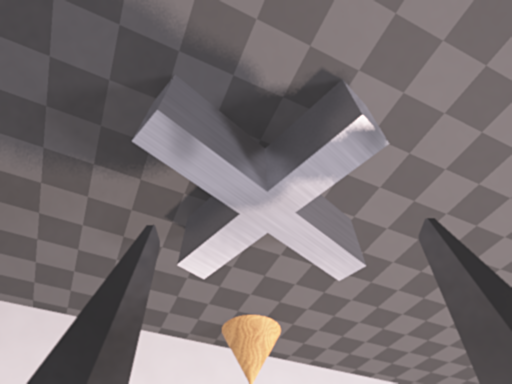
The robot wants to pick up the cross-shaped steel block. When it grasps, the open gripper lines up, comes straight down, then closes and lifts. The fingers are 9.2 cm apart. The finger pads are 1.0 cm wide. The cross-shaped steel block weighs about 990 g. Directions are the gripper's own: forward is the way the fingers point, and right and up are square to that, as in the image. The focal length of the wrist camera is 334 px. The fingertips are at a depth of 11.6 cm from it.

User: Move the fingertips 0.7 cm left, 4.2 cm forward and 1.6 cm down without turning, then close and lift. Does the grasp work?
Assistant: Yes.

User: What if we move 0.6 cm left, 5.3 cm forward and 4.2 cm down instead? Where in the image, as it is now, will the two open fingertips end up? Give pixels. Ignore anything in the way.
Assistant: [184, 217] and [351, 213]

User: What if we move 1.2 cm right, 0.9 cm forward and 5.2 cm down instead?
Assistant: [211, 296] and [408, 291]

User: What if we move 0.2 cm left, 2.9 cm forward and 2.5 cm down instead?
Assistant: [179, 225] and [377, 221]

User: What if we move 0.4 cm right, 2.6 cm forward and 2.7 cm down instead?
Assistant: [191, 232] and [392, 227]

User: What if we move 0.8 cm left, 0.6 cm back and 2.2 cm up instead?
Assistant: [111, 197] and [424, 189]

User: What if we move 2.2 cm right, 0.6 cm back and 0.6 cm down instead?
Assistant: [220, 257] and [488, 251]

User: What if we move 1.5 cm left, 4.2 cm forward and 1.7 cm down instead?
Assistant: [153, 195] and [345, 190]
